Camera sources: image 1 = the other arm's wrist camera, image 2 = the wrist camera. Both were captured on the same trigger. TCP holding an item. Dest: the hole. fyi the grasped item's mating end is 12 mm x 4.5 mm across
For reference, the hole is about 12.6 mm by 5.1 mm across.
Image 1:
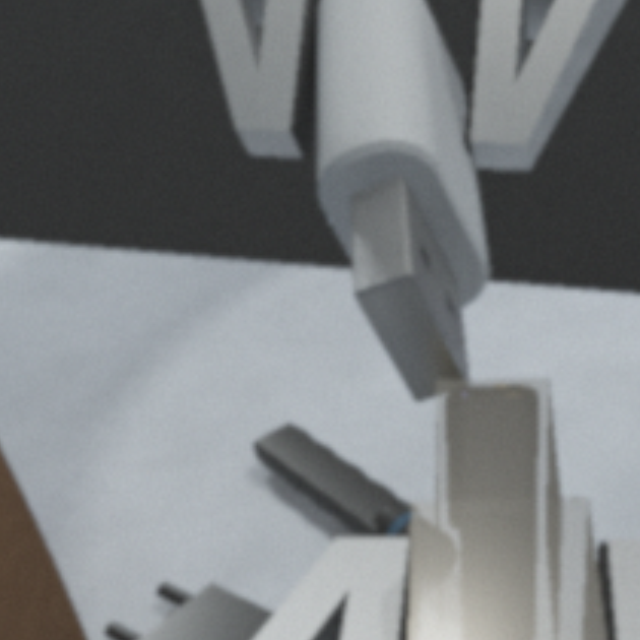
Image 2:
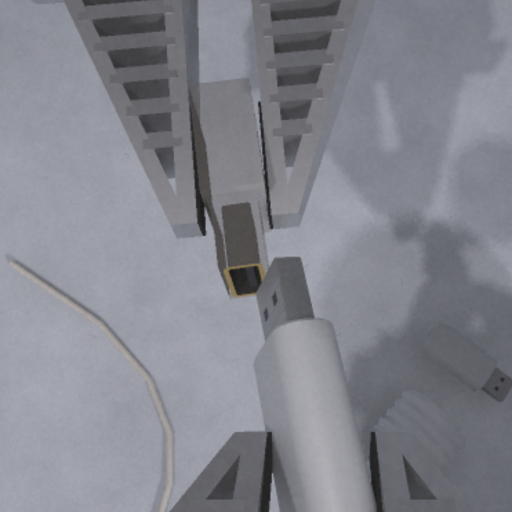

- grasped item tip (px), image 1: (414, 343)
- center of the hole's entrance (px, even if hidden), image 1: (492, 461)
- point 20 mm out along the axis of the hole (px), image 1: (484, 300)
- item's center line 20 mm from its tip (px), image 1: (401, 179)
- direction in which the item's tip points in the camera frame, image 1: [0.09, 0.62, -0.78]
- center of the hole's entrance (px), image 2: (247, 281)
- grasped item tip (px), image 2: (277, 275)
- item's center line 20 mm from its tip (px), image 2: (301, 391)
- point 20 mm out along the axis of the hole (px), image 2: (260, 391)
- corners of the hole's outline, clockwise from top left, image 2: (227, 269), (258, 265), (264, 291), (237, 295)
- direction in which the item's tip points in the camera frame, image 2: [-0.20, -0.89, 0.41]
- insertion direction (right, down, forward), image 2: [-0.15, -0.93, 0.33]
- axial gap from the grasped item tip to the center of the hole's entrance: 3.3 mm
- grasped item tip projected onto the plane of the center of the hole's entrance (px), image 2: (274, 257)
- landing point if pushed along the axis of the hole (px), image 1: (413, 371)
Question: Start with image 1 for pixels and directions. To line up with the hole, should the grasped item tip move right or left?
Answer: right
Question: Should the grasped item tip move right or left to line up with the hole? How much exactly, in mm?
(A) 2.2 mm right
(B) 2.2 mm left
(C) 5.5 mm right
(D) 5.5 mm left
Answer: C
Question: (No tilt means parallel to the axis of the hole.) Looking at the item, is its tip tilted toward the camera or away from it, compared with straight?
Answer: away
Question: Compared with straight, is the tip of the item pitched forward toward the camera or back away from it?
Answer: The tip is pitched back away from the camera.
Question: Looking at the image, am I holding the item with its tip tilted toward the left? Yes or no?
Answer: No
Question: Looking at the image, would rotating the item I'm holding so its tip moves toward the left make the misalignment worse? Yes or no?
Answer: No
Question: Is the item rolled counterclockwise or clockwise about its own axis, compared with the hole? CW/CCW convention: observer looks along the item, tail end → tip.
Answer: clockwise
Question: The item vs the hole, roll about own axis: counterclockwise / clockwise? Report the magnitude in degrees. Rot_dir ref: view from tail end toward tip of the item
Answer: 20° clockwise
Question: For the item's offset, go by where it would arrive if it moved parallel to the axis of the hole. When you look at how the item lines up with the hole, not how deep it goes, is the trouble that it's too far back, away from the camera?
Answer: No
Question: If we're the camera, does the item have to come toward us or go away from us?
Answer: away from us
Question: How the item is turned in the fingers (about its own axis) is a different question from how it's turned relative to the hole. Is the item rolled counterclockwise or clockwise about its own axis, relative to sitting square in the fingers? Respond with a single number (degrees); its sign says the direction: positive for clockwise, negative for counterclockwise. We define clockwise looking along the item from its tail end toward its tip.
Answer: 19
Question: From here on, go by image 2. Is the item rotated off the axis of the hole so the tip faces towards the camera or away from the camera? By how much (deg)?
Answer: 5° away
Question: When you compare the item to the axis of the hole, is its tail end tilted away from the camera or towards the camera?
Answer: towards
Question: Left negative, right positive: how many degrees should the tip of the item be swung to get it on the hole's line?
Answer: 3°
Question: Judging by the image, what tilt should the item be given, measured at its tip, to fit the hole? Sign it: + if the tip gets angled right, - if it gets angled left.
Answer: 3°
